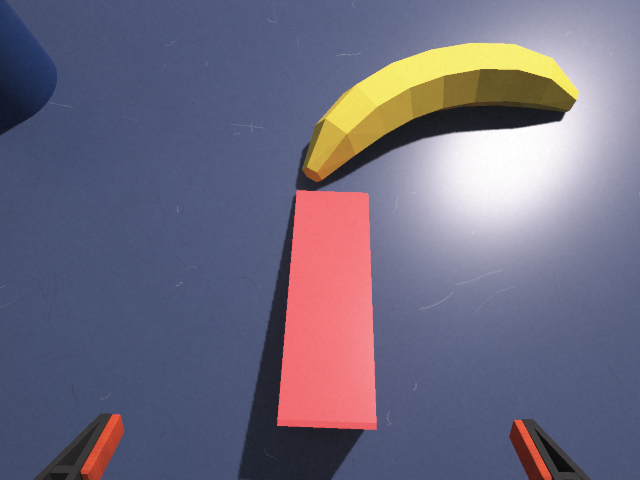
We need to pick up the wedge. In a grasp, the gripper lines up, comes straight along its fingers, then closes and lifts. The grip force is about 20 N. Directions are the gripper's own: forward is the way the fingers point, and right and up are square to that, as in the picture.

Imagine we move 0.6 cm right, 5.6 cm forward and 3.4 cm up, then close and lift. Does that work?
No.
